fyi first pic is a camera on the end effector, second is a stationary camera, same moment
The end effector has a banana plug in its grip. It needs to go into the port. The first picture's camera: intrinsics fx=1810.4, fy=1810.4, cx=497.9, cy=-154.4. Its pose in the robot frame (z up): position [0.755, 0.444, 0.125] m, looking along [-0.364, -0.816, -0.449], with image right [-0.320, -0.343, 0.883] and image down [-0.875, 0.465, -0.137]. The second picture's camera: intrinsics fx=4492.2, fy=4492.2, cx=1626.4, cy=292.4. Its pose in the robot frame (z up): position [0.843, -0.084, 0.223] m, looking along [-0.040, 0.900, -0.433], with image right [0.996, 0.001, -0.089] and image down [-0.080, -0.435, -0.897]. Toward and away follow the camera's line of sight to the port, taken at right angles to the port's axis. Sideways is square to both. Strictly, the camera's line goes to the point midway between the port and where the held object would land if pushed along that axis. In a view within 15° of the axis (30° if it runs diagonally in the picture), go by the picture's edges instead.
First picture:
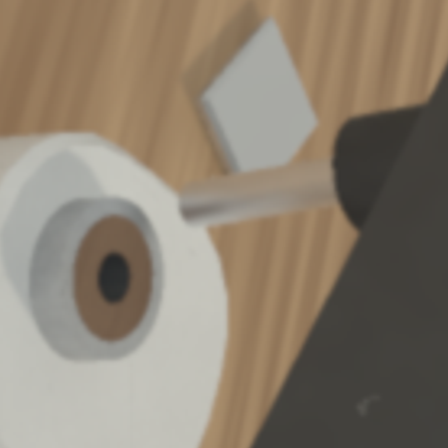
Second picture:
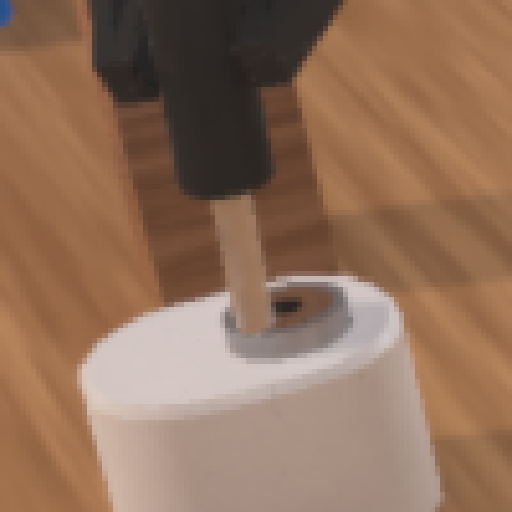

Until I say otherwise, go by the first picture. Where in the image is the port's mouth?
[113, 277]

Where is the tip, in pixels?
[187, 205]

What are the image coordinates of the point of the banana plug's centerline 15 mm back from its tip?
[334, 180]

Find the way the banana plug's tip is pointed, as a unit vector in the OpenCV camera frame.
[-0.88, 0.22, 0.42]

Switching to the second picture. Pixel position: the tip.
[256, 328]

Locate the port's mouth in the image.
[284, 307]

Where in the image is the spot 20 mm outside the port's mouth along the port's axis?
[242, 137]

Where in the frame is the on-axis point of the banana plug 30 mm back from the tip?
[206, 73]

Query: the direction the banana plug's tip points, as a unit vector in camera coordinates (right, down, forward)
[0.02, 0.87, 0.49]

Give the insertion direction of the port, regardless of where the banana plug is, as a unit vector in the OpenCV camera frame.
[0.09, 0.90, 0.43]

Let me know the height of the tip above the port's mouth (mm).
2 mm

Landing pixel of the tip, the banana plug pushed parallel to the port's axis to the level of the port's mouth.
[260, 345]

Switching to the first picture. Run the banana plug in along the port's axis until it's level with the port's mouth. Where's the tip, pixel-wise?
[168, 206]

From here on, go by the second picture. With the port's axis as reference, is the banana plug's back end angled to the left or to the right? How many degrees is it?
Right, 2 degrees

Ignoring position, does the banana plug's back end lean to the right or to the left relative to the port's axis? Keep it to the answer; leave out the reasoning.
Right

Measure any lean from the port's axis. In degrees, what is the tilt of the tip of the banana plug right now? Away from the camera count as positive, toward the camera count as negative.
+4°

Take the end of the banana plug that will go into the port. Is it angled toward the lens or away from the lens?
Away from the lens

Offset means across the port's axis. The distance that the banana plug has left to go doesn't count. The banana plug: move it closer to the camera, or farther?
Farther

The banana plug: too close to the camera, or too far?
Too close
